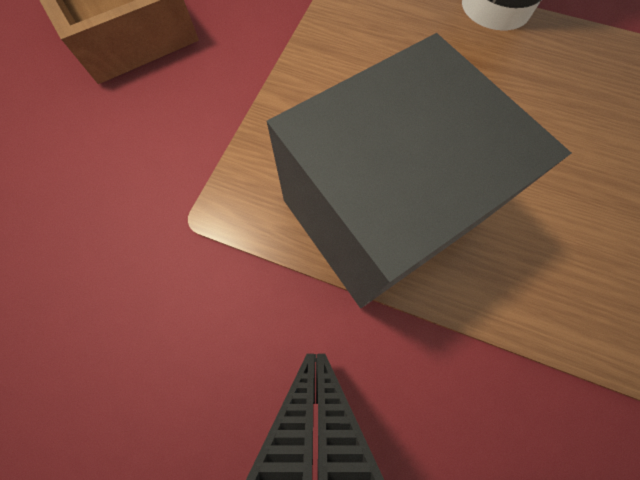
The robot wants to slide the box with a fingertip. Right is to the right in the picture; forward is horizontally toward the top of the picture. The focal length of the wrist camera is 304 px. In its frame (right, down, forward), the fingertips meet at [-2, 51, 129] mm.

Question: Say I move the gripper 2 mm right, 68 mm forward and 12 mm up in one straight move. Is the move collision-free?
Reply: No.

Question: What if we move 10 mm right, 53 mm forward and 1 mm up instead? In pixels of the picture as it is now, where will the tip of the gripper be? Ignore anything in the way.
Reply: [338, 241]

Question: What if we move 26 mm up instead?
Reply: [315, 361]

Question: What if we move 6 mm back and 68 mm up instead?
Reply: [315, 398]
